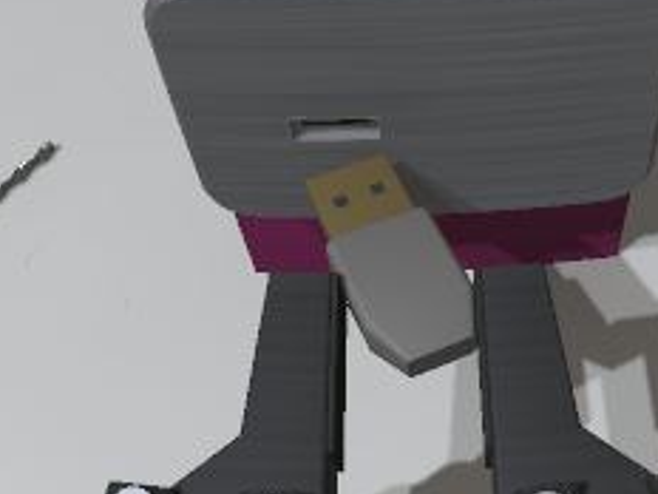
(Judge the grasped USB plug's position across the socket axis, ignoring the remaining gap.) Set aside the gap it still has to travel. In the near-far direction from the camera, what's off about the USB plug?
It's too far from the camera.
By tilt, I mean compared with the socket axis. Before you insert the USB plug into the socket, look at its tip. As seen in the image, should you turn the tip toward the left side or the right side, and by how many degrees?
The right side, 22 degrees
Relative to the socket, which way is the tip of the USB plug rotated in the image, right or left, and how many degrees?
Left, 22 degrees
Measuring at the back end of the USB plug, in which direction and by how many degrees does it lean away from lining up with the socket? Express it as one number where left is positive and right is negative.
-22°
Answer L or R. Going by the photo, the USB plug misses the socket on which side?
R
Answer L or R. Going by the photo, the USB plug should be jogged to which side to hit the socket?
L
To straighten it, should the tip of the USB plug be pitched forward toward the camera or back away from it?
The tip should be pitched forward toward the camera.
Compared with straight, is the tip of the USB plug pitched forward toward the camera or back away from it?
The tip is pitched back away from the camera.
